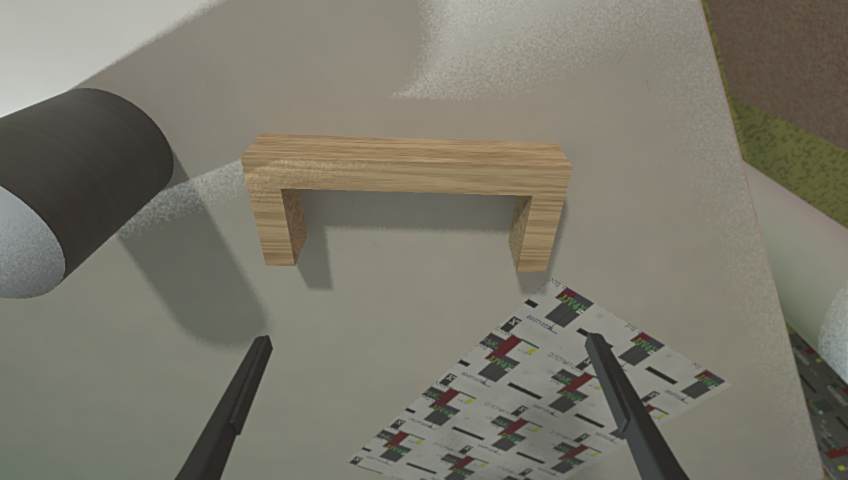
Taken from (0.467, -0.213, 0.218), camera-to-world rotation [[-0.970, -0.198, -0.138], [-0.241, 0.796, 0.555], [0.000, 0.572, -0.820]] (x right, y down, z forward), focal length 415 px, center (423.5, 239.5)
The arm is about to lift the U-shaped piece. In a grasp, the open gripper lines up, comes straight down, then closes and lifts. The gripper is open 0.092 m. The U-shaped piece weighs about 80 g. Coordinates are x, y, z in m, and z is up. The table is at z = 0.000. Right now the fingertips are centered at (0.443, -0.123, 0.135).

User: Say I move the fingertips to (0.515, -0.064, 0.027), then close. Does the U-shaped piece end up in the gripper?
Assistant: Yes.
